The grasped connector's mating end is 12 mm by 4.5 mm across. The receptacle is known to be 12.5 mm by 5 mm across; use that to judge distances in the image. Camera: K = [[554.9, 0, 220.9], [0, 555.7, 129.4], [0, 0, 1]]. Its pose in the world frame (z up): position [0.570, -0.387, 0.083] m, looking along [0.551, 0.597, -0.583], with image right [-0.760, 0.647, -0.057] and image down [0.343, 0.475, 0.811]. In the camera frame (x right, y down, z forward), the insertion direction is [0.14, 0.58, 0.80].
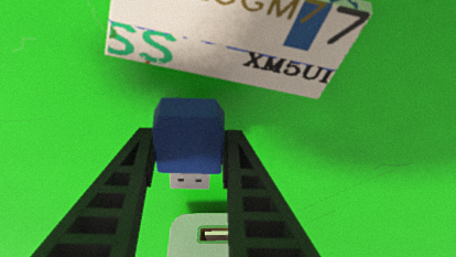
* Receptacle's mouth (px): (217, 234)
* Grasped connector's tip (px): (190, 182)
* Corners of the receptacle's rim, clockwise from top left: (200, 228), (234, 227), (234, 240), (199, 240)
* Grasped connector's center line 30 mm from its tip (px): (189, 128)
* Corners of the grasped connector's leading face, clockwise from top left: (171, 176), (209, 177), (209, 189), (170, 188)
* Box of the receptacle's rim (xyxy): [199, 227, 234, 240]
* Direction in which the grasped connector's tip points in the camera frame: [-0.04, 0.56, 0.83]
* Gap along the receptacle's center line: 35.7 mm
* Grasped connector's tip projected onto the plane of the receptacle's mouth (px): (208, 233)
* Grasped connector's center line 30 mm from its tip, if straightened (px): (169, 125)
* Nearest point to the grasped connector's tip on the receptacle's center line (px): (200, 183)

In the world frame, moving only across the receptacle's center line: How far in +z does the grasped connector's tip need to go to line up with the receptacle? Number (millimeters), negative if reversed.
+0.5

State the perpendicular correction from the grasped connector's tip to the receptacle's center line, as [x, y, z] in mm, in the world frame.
[-2.8, 1.7, 0.5]

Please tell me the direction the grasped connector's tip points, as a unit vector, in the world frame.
[0.68, 0.74, -0.02]

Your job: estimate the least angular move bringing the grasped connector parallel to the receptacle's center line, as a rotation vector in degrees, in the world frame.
[1, -1, 10]

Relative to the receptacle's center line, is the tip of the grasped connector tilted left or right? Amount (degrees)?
Left, 9.0°

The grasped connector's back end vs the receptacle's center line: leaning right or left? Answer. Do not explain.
Right

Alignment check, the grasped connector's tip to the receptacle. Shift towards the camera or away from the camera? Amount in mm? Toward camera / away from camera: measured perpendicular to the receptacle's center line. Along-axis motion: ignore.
Towards, 1.6 mm

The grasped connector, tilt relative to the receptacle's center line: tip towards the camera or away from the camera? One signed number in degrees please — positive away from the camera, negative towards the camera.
+5.1
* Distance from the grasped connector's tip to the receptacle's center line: 3.3 mm
